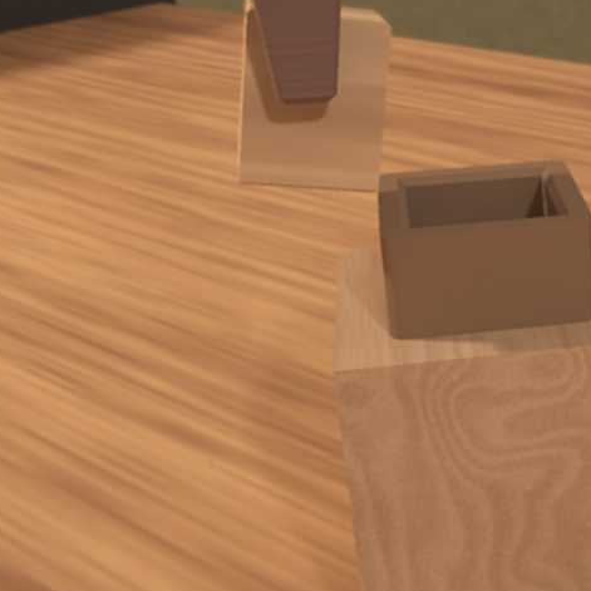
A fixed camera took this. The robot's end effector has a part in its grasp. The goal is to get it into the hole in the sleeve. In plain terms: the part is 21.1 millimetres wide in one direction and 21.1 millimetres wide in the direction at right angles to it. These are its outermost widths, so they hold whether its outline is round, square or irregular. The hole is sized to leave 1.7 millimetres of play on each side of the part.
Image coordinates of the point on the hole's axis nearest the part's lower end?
[476, 157]
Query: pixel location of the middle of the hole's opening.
[479, 195]
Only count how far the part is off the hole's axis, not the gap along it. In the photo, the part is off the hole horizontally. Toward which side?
The left side
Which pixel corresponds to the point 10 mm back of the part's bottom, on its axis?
[309, 113]
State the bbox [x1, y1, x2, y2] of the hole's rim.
[404, 168, 561, 225]
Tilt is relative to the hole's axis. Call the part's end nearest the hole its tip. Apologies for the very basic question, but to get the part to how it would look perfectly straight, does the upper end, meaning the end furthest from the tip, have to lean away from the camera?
No
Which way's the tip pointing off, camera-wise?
Toward the camera.
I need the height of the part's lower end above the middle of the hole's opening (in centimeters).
0.68 cm
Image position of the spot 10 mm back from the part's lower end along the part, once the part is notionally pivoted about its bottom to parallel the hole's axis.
[298, 114]
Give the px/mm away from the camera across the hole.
1.9
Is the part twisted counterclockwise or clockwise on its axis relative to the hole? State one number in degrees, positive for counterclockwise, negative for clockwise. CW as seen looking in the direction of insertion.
5
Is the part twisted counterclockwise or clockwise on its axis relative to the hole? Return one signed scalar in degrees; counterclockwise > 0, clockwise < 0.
5
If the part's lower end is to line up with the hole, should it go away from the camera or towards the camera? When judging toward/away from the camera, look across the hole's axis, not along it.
Away
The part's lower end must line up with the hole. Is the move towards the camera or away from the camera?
Away
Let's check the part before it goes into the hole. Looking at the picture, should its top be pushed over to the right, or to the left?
Left
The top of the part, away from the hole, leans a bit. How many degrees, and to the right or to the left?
10° to the right
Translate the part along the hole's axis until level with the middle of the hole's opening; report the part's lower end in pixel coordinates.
[310, 214]
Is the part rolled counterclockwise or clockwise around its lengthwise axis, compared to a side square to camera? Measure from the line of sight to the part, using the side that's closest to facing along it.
Counterclockwise
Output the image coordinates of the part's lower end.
[305, 174]
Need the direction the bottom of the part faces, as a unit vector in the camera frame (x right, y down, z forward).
[-0.13, 0.95, 0.28]
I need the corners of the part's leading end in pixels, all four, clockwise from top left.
[241, 157], [362, 166], [373, 192], [242, 184]
